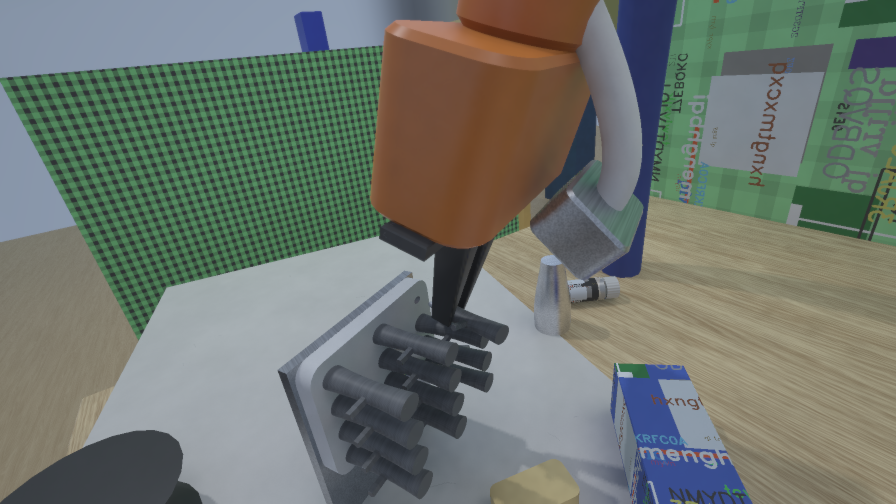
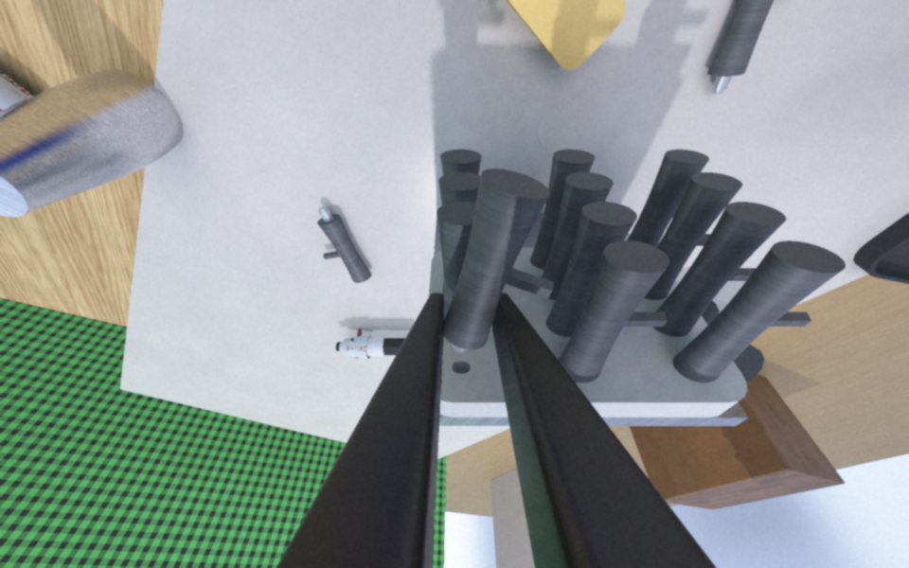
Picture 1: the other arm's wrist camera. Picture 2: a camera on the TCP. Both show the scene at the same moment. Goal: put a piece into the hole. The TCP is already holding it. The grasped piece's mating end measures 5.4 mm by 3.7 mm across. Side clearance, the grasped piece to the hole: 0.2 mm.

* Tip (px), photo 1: [430, 303]
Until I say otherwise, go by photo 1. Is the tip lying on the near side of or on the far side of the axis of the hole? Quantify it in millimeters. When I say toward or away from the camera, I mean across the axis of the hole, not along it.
1 mm to the far side
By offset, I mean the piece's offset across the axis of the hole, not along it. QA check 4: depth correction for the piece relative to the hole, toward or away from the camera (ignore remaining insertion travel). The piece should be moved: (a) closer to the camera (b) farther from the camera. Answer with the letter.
a
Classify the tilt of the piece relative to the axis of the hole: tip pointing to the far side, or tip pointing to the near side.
Far side
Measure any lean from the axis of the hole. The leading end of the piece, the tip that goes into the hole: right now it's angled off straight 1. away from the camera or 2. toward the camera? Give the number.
1
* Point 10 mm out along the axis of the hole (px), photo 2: [461, 348]
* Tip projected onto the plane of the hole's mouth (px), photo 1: [418, 300]
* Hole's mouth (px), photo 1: [417, 299]
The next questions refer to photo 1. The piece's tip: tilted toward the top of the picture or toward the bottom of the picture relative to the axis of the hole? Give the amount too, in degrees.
9° up
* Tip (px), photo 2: [458, 348]
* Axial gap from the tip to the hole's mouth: 9 mm
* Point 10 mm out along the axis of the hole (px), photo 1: [431, 303]
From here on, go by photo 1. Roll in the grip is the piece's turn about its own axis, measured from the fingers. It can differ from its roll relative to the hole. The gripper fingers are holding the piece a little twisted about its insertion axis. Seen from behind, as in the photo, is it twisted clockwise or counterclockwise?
Clockwise
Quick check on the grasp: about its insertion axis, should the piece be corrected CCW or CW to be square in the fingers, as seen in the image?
CCW
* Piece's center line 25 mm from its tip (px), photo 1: [462, 317]
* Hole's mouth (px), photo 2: [461, 367]
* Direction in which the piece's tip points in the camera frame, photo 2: [-0.19, 0.72, 0.66]
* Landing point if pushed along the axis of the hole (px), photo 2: [458, 364]
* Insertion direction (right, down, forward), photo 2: [0.00, 0.71, 0.71]
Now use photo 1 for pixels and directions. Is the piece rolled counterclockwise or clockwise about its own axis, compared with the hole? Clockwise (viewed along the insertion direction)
Clockwise
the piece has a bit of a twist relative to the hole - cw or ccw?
cw
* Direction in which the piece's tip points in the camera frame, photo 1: [-0.76, -0.24, 0.61]
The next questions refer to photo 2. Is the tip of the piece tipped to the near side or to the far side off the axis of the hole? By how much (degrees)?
3° to the near side
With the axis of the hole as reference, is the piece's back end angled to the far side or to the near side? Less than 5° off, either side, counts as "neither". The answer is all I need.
neither
